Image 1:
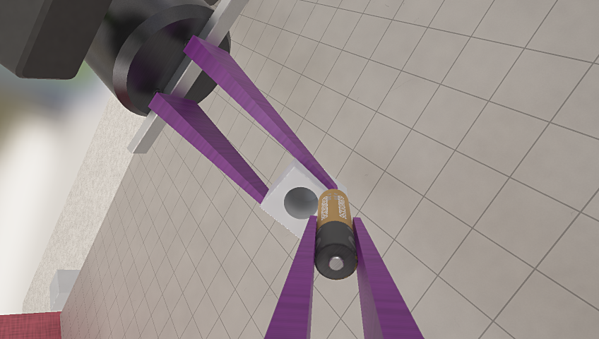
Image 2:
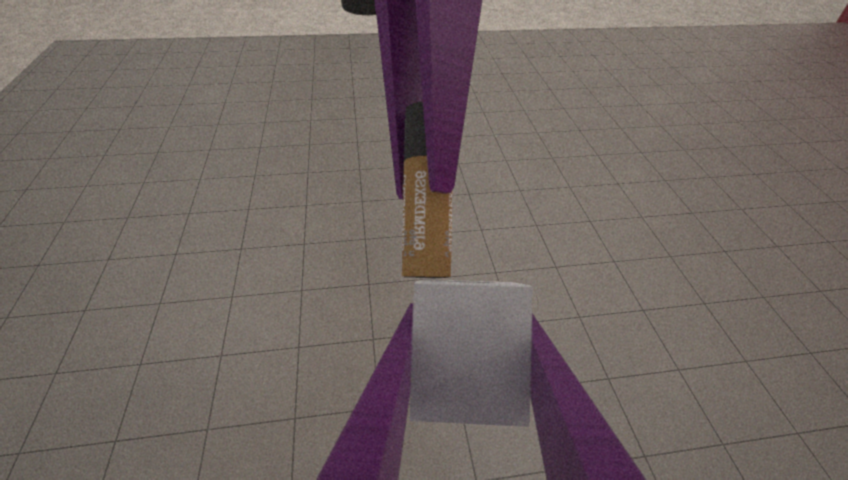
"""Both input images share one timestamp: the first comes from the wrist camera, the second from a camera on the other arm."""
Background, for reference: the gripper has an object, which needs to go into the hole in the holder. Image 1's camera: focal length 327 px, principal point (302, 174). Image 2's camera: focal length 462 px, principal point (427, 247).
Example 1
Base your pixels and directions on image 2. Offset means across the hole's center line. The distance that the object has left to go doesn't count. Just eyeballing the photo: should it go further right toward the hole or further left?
It should go further right.
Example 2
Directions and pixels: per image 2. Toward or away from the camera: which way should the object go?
Toward the camera
